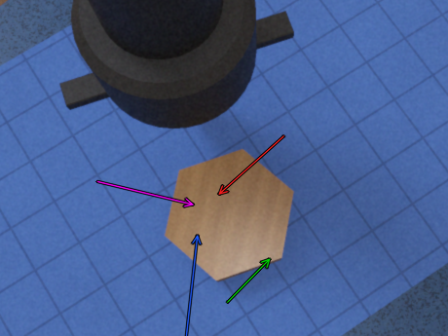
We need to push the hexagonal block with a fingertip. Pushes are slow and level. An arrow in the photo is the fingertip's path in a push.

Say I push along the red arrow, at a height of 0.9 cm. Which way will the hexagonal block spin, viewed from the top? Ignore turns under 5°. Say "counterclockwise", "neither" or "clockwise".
counterclockwise
